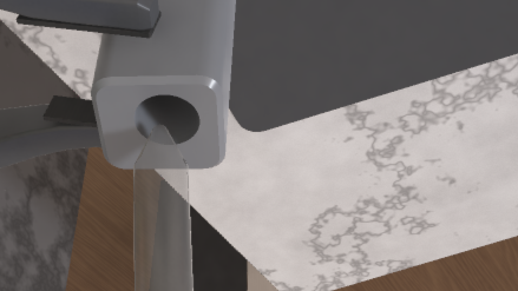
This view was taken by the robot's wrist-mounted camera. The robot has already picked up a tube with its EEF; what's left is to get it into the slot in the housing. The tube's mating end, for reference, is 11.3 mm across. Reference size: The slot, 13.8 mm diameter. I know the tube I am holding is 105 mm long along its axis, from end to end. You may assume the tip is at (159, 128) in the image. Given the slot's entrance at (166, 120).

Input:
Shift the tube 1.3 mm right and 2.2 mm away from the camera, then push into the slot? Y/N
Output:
No. That move goes the wrong way. Swing the tube's tail end 7° left and 8° towards the camera, pivoting on its tip. Move the tube 1.3 mm right and 2.2 mm towards the camera. Then slide it straight in.
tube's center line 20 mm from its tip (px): (161, 209)
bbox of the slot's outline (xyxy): [133, 94, 199, 144]
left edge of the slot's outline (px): (133, 116)
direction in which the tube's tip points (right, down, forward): [-0.02, -0.91, 0.42]

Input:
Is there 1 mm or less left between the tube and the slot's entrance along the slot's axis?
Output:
yes
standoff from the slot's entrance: 0.4 mm
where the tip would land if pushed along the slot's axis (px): (159, 127)
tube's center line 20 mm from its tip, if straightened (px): (150, 199)
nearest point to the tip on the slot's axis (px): (166, 121)
